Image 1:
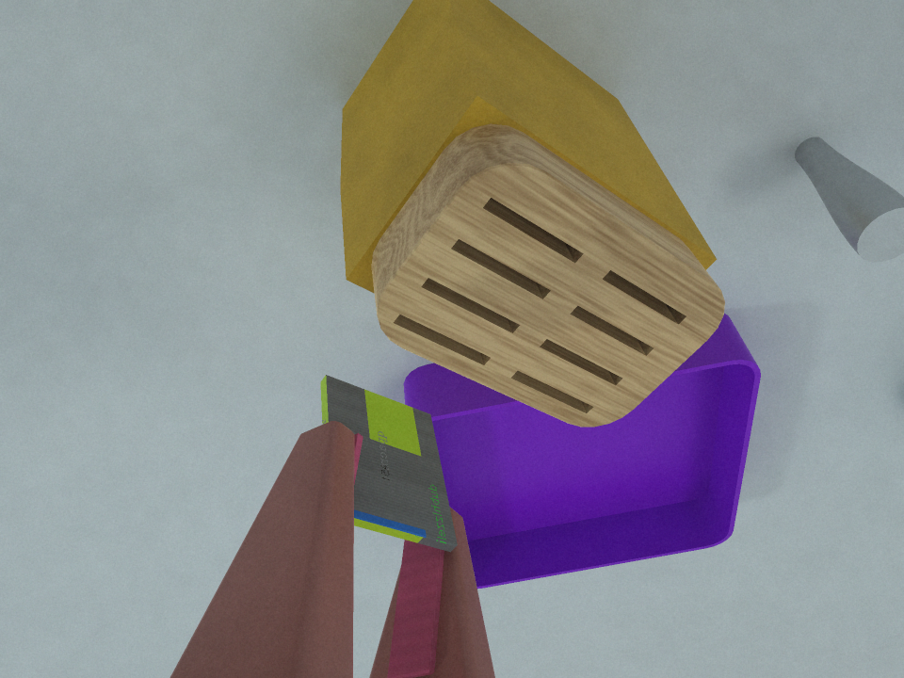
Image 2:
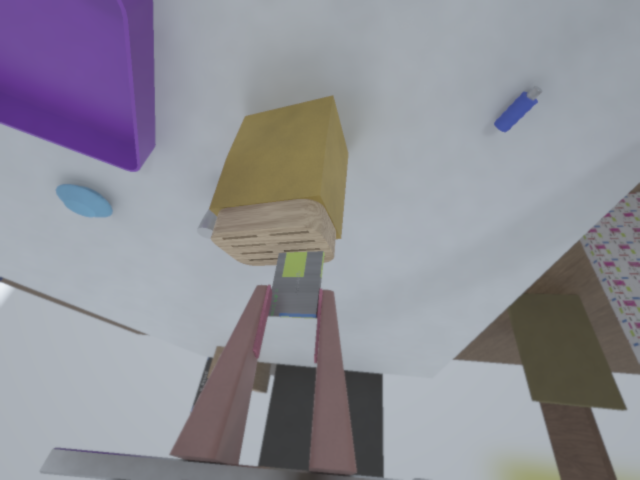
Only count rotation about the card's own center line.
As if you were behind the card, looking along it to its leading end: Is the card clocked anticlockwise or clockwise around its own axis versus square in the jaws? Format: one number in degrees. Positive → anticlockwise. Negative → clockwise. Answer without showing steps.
19
